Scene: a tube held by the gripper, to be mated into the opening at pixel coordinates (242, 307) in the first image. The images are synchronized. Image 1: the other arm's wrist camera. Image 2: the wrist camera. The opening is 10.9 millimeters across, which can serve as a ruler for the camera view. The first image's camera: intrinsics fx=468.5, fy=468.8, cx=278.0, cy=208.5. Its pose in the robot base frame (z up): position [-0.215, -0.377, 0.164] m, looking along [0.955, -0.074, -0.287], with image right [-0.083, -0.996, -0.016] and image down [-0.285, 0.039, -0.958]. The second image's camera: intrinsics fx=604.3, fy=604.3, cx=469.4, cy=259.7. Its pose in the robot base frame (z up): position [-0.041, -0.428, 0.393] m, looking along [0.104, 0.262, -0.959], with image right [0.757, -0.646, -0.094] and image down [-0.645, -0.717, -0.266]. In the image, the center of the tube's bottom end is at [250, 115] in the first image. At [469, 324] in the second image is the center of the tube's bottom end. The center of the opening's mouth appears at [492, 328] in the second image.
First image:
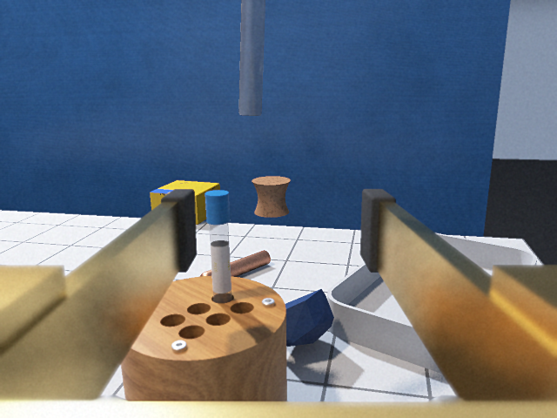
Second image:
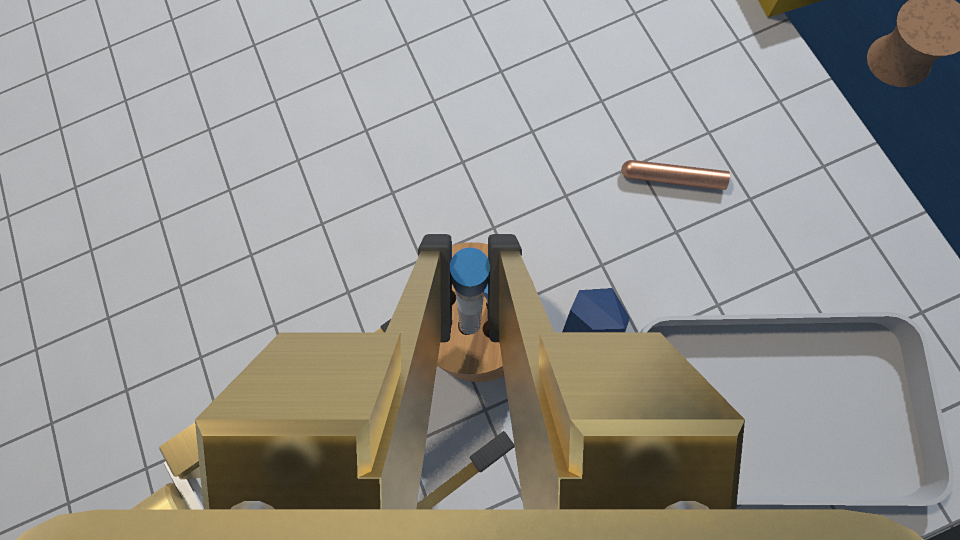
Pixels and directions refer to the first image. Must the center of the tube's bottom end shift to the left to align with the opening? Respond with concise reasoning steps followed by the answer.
Leading end at [250, 115], opening at [242, 307]
Gap along the axis ≈ 88.1 mm
Pushed straight in, it lands at [256, 319]
Its miss has a component of 14.4 px to the right
Scale that way ≈ 2.23 px/mm
Offset = 14.4 / 2.23 = 6.5 mm
Answer: Yes
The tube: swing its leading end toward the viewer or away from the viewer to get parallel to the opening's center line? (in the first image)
Away
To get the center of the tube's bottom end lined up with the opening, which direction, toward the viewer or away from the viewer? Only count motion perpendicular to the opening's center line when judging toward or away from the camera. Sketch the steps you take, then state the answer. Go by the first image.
Leading end at [250, 115], opening at [242, 307]
Gap along the axis ≈ 88.1 mm
Pushed straight in, it lands at [256, 319]
Its miss has a component of 12.2 px toward the viewer
Scale that way ≈ 1.11 px/mm
Offset = 12.2 / 1.11 = 11.0 mm
Answer: Away
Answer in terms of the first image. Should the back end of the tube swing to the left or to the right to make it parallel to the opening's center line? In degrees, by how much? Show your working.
Leading end at [250, 115]
30 mm back along its center line: [252, 33]
If it were straight, that would be at [247, 32]
The difference has a component of 5.2 px to the right
At about 2.71 px/mm, that's 5.2 / 2.71 = 1.9 mm
Its back end leans asin(1.9 / 30) = 4° that way, so its leading end points to the left
Answer: 4 degrees left
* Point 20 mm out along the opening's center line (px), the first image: [240, 267]
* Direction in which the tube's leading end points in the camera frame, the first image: [-0.04, 0.98, 0.22]
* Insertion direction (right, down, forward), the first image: [0.02, 0.96, 0.29]
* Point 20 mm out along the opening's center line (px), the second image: [490, 322]
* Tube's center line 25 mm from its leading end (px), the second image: [469, 313]
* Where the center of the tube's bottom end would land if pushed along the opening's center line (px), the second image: [484, 350]
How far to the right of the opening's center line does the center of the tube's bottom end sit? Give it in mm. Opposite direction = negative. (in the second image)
-4.2
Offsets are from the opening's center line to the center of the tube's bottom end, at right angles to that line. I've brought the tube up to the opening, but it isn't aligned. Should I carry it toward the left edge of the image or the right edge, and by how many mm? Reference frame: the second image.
The right edge, 4.2 mm
